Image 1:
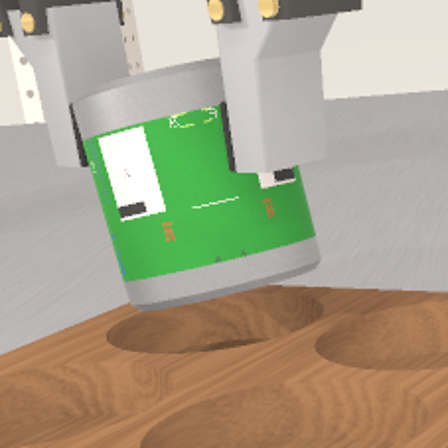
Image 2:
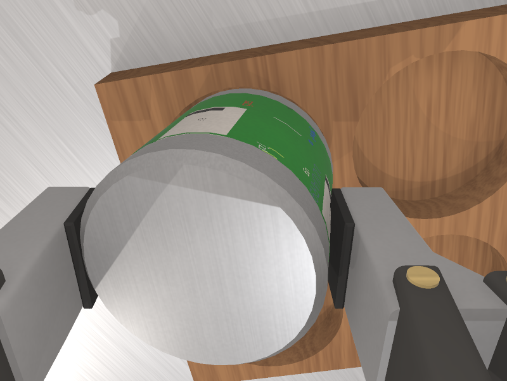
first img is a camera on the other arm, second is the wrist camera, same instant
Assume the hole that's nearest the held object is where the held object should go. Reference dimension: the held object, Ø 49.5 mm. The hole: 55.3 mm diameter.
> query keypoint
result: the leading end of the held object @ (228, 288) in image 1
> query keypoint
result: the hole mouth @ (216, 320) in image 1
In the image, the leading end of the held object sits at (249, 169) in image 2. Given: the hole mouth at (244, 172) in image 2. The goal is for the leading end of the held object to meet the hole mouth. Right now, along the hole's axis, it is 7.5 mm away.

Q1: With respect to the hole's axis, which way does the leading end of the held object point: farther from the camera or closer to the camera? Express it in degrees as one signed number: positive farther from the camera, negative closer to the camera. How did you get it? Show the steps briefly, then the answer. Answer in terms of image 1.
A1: If it were straight, the held object would be seen about 77° from end-on
It's seen about 86° from end-on
Its back end leans 86 - 77 = 9° farther from the camera, so its leading end points closer to the camera
Answer: -9

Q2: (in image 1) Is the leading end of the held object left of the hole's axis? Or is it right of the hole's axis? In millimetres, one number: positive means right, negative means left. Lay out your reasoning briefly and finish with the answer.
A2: Leading end at (228, 288), hole at (216, 320)
Gap along the axis ≈ 7.5 mm
Pushed straight in, it lands at (233, 316)
Its miss has a component of 17.5 px right
Scale that way ≈ 3.96 px/mm
Offset = 17.5 / 3.96 = 4.4 mm
Answer: 4.4

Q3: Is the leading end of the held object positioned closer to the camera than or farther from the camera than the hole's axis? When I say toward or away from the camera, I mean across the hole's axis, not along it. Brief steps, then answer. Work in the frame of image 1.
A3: Image 1: leading end at (228, 288), hole at (216, 320)
Image 2: leading end at (249, 169), hole at (244, 172)
Let g be the gap along the axis, d the offset away from image 1's camera, and s the offset to the right in image 1
s ≈ 4.4 mm
In image 1 it looks 7.6 mm out along the axis: 0.97 g + 0.25 d = 7.6
In image 2 it looks 1.6 mm across the axis (right is positive): -0.77 d + 0.64 s = 1.6
Solving: g = 7.4 mm, d = 1.6 mm
Answer: Farther

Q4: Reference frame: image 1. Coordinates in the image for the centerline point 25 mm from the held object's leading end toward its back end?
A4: (202, 190)

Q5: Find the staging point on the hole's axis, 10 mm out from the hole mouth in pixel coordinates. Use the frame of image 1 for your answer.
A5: (210, 282)

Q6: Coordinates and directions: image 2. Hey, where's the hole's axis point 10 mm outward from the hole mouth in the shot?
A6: (243, 186)

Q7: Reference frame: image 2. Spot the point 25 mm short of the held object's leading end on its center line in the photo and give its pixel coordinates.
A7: (230, 208)

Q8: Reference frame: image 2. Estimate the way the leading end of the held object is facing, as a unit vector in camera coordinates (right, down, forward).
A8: [0.19, -0.42, 0.89]

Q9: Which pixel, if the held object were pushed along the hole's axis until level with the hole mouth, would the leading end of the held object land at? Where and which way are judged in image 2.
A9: (249, 160)

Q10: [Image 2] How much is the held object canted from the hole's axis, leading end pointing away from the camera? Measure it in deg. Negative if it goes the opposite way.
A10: 1
